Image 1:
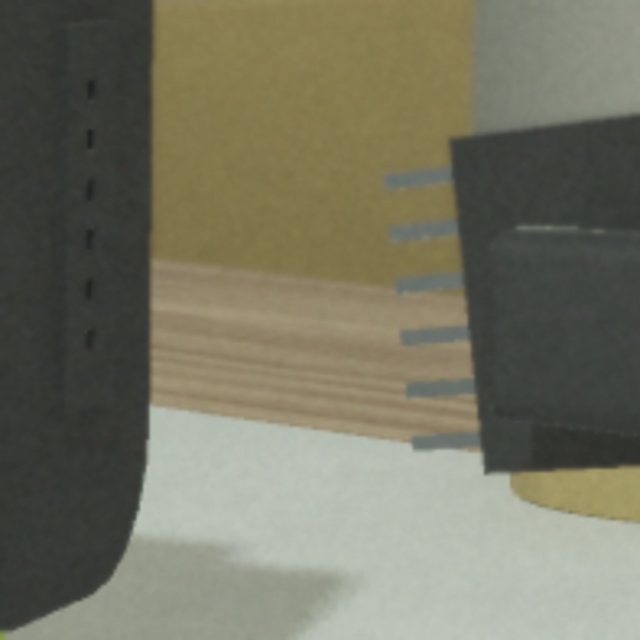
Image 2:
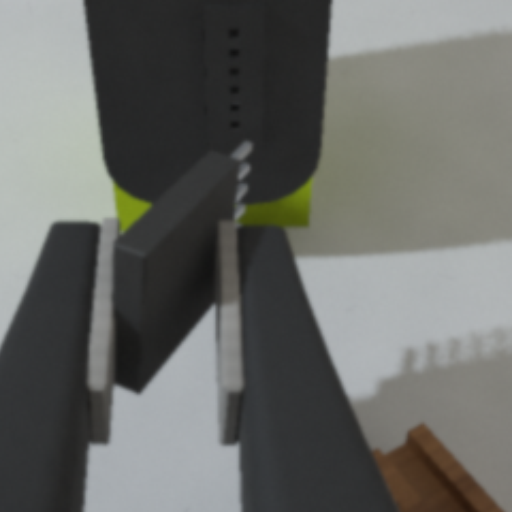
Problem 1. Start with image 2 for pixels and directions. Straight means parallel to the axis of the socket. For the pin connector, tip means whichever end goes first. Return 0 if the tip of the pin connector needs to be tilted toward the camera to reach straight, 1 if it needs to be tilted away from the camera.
0

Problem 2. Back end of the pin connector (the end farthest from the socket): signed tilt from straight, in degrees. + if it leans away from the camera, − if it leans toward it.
-12.9°

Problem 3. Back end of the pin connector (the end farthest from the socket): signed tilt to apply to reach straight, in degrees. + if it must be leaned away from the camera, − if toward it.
12.9°

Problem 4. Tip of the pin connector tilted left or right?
Right

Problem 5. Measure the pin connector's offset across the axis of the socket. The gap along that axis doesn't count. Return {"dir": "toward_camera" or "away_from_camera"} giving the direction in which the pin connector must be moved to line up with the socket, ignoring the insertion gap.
{"dir": "toward_camera"}

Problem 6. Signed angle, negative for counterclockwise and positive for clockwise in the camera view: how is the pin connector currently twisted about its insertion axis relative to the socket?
3.7°
